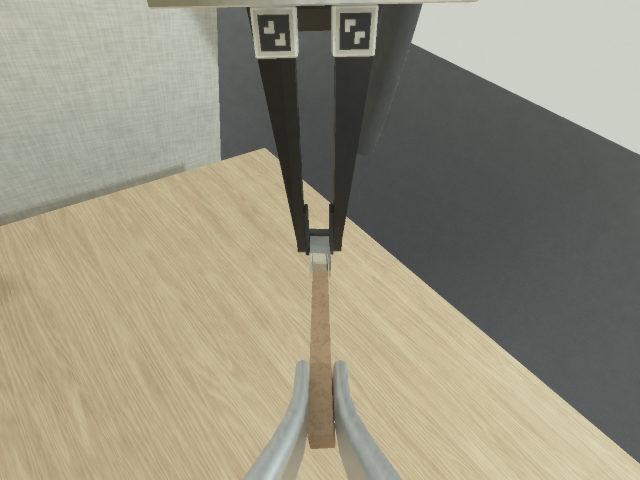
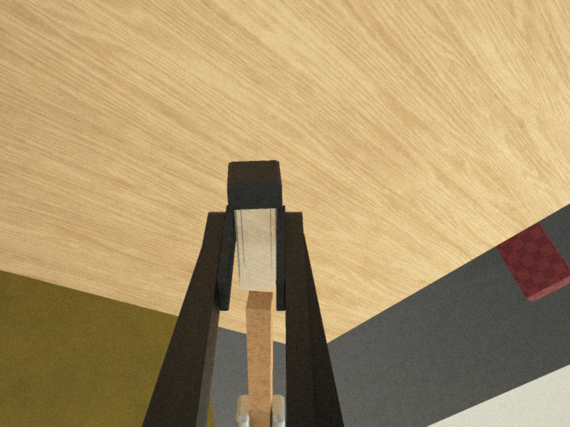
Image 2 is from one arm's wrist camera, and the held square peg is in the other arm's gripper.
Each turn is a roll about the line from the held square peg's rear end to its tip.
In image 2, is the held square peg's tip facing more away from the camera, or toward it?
Toward
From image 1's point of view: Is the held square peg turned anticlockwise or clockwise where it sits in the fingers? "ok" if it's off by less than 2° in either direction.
Anticlockwise
